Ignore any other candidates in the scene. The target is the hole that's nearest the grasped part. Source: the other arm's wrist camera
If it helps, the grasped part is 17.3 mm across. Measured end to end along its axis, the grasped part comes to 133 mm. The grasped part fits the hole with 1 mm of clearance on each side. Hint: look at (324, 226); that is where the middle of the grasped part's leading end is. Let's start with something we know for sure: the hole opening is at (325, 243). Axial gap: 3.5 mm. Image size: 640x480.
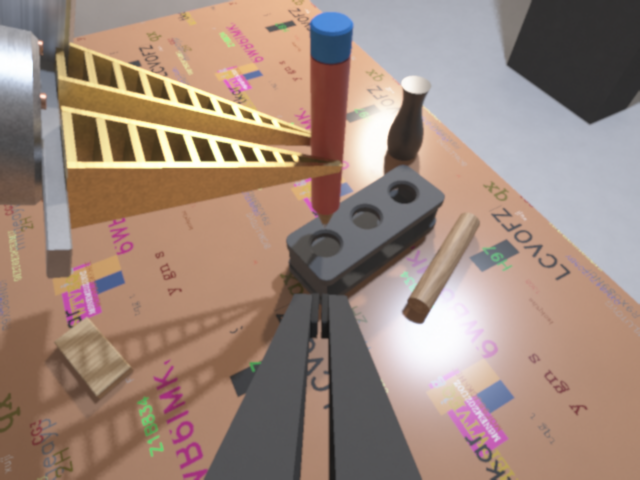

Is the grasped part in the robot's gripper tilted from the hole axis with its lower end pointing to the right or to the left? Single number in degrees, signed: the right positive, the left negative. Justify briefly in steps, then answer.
Lower end at (324, 226)
50 mm back along its center line: (326, 172)
If it were straight, that would be at (326, 171)
The difference has a component of 0.5 px to the right
At about 1.82 px/mm, that's 0.5 / 1.82 = 0.3 mm
Its top leans asin(0.3 / 50) = 0° that way
So: 0
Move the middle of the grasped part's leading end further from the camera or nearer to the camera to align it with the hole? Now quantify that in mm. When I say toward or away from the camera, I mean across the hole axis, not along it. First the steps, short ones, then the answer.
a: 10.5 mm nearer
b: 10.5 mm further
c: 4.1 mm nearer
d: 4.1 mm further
Lower end at (324, 226), hole at (325, 243)
Gap along the axis ≈ 3.5 mm
Pushed straight in, it lands at (324, 230)
Its miss has a component of 13.1 px further from the camera
Scale that way ≈ 1.25 px/mm
Offset = 13.1 / 1.25 = 10.5 mm
So: a
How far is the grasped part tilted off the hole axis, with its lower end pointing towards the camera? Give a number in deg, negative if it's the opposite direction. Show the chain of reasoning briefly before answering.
Lower end at (324, 226)
50 mm back along its center line: (326, 172)
If it were straight, that would be at (326, 171)
The difference has a component of 0.7 px nearer to the camera
At about 1.3 px/mm, that's 0.7 / 1.3 = 0.5 mm
Its top leans asin(0.5 / 50) = 1° that way, so its lower end points further from the camera
So: -1
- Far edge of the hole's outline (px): (326, 231)
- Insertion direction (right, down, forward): [0.00, 0.59, 0.80]
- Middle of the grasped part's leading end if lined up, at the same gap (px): (325, 240)
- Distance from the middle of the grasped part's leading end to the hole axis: 10.5 mm
